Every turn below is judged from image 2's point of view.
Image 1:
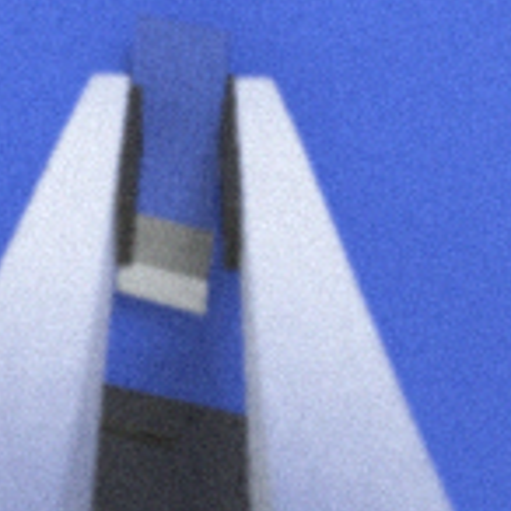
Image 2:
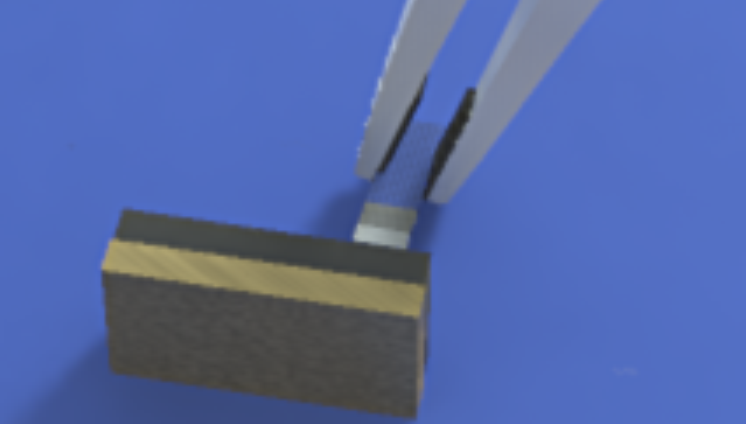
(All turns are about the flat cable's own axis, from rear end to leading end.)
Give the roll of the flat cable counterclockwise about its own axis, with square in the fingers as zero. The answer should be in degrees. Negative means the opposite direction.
19
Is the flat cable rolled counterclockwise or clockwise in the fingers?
Counterclockwise
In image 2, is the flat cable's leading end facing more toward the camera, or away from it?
Toward
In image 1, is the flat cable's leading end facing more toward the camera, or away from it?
Away
